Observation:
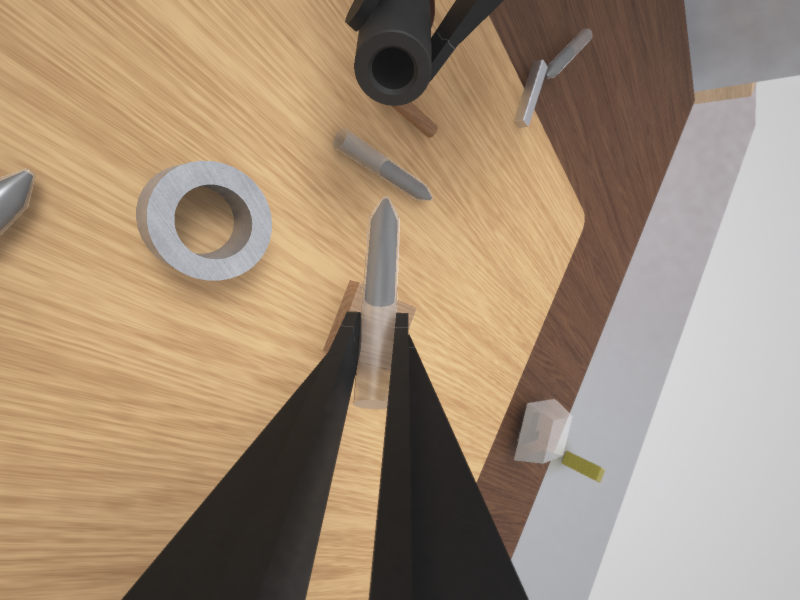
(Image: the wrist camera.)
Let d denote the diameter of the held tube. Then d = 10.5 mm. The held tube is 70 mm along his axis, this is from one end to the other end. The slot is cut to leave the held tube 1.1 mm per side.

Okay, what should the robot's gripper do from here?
Shift the held tube 31.7 mm toward the camera. Then slide it straight in.
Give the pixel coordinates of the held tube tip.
[385, 198]
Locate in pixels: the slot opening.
[392, 71]
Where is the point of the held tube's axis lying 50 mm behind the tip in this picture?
[377, 333]
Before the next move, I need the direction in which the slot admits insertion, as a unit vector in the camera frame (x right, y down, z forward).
[0.02, -0.88, 0.47]
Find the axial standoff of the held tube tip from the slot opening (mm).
20.8 mm
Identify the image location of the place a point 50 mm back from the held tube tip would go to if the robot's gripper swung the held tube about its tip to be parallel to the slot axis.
[377, 333]
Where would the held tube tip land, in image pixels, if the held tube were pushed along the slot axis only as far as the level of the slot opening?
[388, 155]
